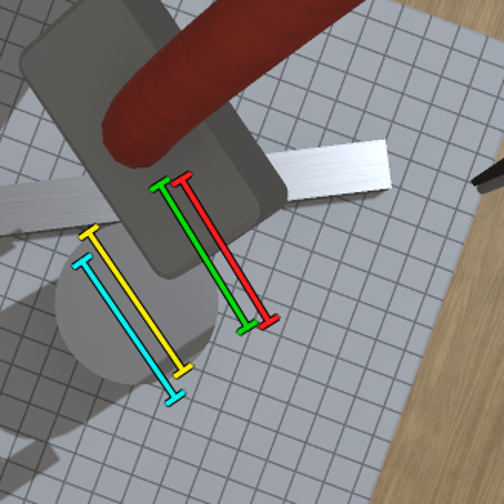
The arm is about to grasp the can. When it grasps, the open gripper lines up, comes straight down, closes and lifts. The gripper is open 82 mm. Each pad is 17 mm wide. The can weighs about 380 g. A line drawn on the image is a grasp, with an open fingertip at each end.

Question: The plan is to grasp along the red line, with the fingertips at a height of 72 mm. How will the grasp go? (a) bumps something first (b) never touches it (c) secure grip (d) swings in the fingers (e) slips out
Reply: b
